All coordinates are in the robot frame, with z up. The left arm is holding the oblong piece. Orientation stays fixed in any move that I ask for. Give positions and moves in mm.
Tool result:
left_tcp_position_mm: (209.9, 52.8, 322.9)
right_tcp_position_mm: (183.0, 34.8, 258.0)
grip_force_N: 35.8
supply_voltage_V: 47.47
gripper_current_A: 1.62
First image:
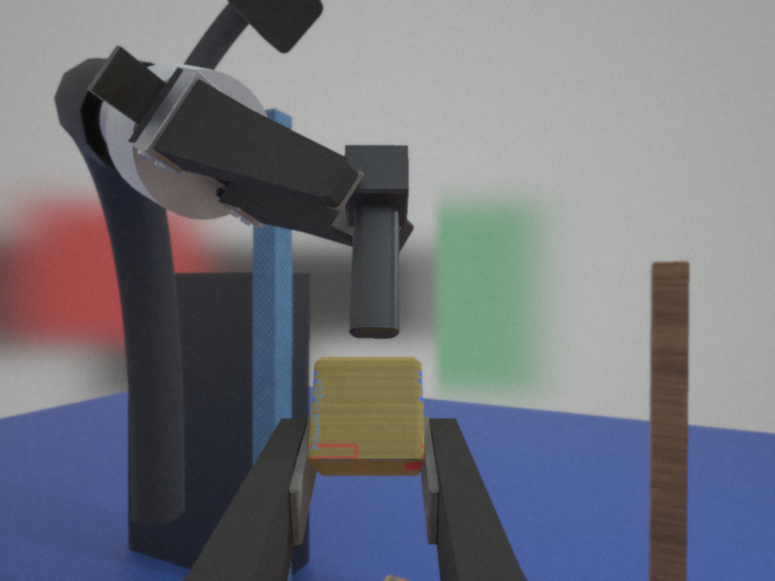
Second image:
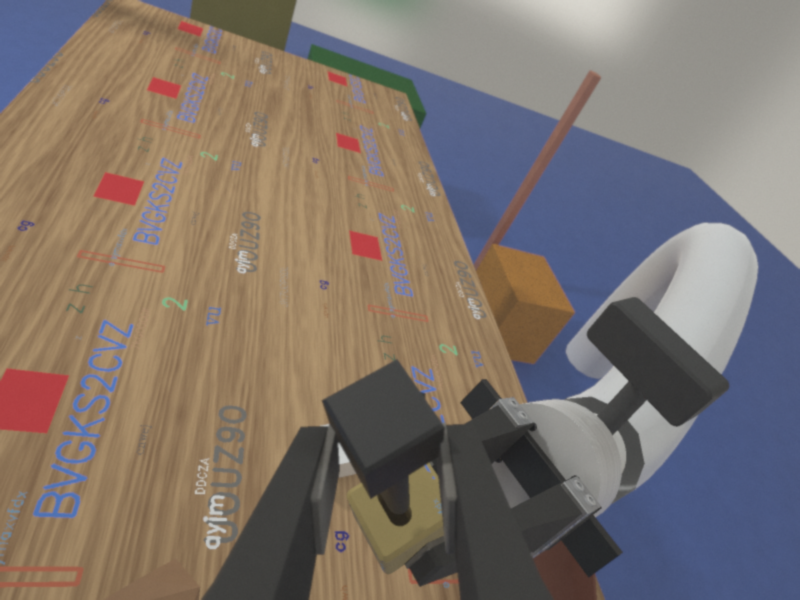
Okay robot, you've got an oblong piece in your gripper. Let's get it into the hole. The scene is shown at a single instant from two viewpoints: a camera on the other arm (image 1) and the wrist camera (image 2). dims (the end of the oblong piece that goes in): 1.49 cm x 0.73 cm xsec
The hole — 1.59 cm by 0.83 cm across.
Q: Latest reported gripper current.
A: 1.62 A
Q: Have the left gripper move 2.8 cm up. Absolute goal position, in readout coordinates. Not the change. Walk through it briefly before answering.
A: Now at (209.9, 52.8, 322.9)
Move by (0.0, 0.0, 28.0)
x: 209.9 + 0.0 = 209.9
y: 52.8 + 0.0 = 52.8
z: 322.9 + 28.0 = 350.9
Final answer: (209.9, 52.8, 350.9)
